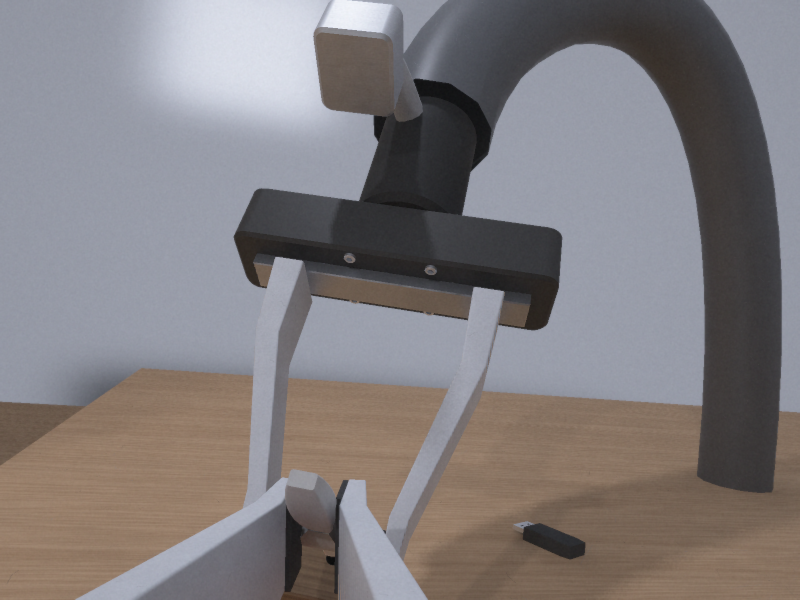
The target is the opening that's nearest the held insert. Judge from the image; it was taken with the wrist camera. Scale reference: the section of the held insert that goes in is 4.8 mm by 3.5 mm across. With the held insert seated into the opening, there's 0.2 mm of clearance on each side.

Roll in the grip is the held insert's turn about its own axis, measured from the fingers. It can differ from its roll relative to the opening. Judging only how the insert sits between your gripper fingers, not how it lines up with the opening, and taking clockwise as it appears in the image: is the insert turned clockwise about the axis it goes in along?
Yes
